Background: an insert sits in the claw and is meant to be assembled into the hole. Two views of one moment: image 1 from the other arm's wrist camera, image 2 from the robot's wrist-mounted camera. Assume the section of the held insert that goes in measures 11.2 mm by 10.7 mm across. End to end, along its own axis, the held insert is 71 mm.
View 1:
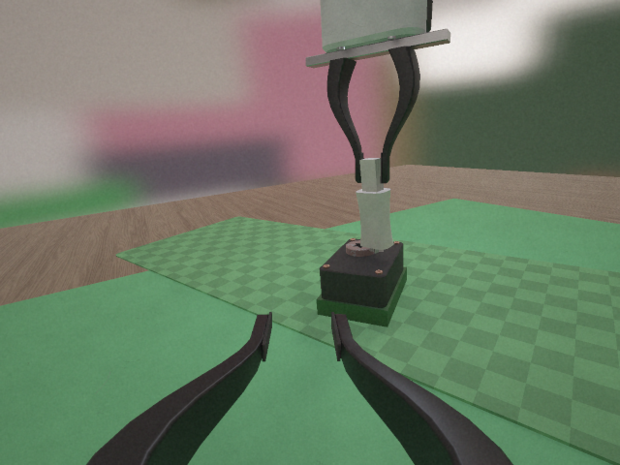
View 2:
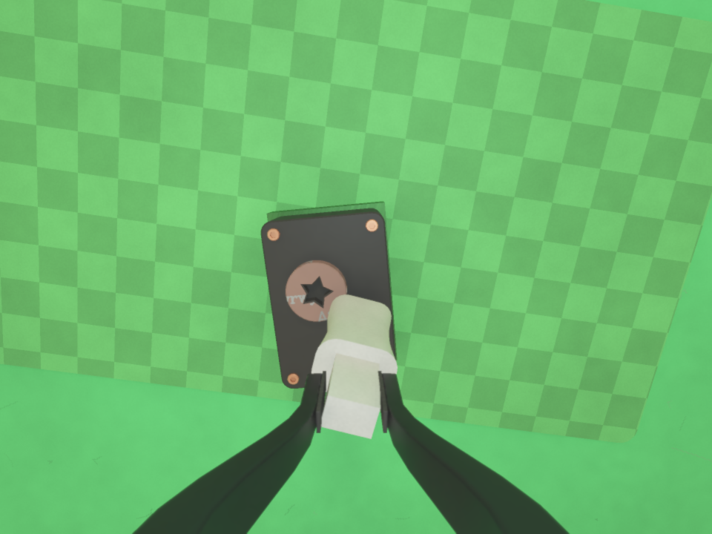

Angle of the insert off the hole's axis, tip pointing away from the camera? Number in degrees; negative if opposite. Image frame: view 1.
1

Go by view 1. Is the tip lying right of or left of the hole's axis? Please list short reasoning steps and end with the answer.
Tip at (377,250), hole at (360,245)
Gap along the axis ≈ 0.4 mm
Pushed straight in, it lands at (377,251)
Its miss has a component of 16.5 px right
Scale that way ≈ 1.26 px/mm
Offset = 16.5 / 1.26 = 13.1 mm
=> Right

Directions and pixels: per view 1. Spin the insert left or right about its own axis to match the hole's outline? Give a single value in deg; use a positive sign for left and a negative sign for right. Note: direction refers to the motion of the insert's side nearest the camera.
-20

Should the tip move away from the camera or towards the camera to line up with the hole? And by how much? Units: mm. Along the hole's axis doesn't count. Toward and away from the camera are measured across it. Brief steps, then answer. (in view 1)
View 1: tip at (377,250), hole at (360,245)
View 2: tip at (359,314), hole at (316,292)
Let g be the gap along the axis, d the offset away from view 1's camera, and s the offset to the right in view 1
s ≈ 13.1 mm
In view 1 it looks -4.8 mm out along the axis: 0.94 g + 0.34 d - 0.01 s = -4.8
In view 2 it looks 2.1 mm out along the axis: 0.28 g - 0.7 d - 0.65 s = 2.1
Solving: g = 0.5 mm, d = -15.0 mm
=> Away, 15.0 mm

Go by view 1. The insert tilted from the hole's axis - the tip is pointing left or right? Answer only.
Right

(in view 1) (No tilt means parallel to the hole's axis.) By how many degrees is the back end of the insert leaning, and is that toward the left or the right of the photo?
3°, toward the left.
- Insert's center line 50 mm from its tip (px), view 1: (372,187)
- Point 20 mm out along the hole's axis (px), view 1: (359,222)
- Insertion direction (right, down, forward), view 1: [0.08, 0.95, 0.29]
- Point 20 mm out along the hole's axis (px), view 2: (310,307)
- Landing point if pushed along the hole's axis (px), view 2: (359,314)

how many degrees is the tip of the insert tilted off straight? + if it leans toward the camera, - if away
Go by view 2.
+2°

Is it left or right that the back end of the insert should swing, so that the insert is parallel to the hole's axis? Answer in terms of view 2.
Right
